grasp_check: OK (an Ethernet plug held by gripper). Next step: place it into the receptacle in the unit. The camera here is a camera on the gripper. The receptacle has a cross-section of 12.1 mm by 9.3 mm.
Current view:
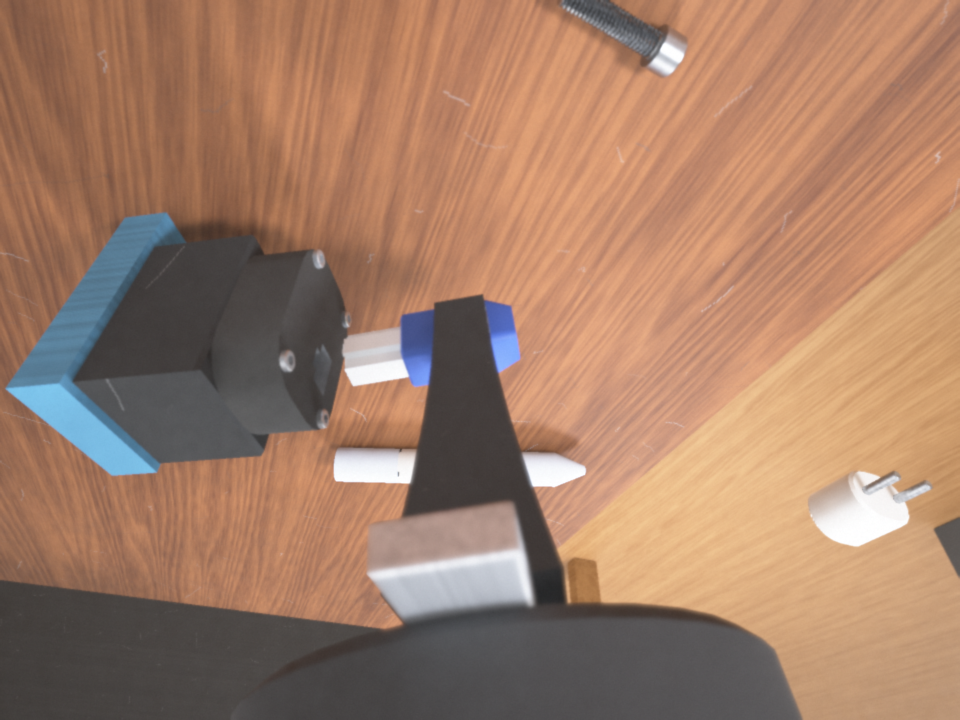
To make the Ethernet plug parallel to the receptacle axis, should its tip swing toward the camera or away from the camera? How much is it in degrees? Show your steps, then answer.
If it were straight, the Ethernet plug would be seen about 70° from end-on
It's seen about 75° from end-on
Its rear end leans 75 - 70 = 5° away from the camera, so its tip points toward the camera
Answer: Away, 5°

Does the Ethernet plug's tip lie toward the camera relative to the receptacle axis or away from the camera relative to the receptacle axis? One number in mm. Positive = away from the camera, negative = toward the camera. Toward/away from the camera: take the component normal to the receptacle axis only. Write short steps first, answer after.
Tip at [349, 360], receptacle at [322, 369]
Gap along the axis ≈ 8.6 mm
Pushed straight in, it lands at [317, 363]
Its miss has a component of 4.6 px toward the camera
Scale that way ≈ 1.51 px/mm
Offset = 4.6 / 1.51 = 3.0 mm
Answer: -3.0

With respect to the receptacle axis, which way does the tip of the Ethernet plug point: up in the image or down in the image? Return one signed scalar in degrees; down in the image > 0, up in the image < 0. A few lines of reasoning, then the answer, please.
Tip at [349, 360]
30 mm back along its center line: [464, 341]
If it were straight, that would be at [464, 350]
The difference has a component of 9.2 px up in the image
At about 3.97 px/mm, that's 9.2 / 3.97 = 2.3 mm
Its rear end leans asin(2.3 / 30) = 4° that way, so its tip points down in the image
Answer: 4

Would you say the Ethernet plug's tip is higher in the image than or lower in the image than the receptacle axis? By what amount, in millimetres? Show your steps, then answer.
Tip at [349, 360], receptacle at [322, 369]
Gap along the axis ≈ 8.6 mm
Pushed straight in, it lands at [317, 363]
Its miss has a component of 6.5 px up in the image
Scale that way ≈ 3.83 px/mm
Offset = 6.5 / 3.83 = 1.7 mm
Answer: Higher, 1.7 mm

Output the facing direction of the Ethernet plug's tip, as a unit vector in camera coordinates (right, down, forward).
[-0.98, 0.17, 0.05]

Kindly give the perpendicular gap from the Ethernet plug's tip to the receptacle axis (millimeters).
3.5 mm
